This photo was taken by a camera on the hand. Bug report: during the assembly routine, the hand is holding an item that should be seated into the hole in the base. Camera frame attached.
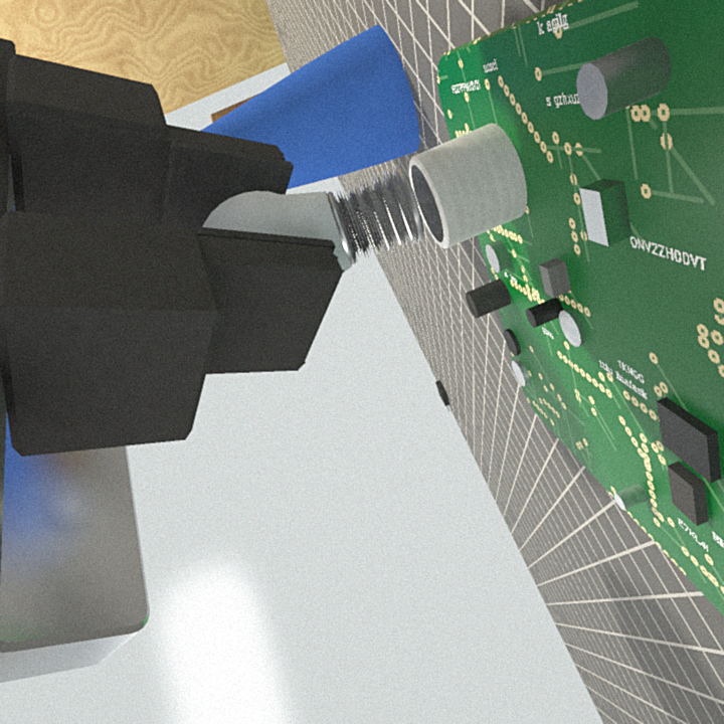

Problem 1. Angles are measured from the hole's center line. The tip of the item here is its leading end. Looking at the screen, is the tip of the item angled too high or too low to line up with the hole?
Too low
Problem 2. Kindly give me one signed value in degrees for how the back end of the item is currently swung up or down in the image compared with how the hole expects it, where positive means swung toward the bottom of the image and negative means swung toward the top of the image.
-3°
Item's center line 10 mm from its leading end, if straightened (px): (361, 225)
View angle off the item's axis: 83°
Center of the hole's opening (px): (427, 204)
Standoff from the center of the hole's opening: 2.5 mm
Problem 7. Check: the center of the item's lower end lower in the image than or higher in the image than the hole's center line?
Higher
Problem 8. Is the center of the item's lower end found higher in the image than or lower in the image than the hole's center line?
Higher
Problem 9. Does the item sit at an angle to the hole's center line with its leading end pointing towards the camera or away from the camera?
Towards
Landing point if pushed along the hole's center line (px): (425, 197)
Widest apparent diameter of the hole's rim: 82 px
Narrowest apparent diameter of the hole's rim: 17 px
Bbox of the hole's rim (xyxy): [411, 164, 443, 242]
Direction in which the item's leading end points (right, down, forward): [0.94, -0.32, -0.07]
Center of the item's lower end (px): (412, 202)
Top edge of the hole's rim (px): (412, 165)
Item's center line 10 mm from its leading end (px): (360, 222)
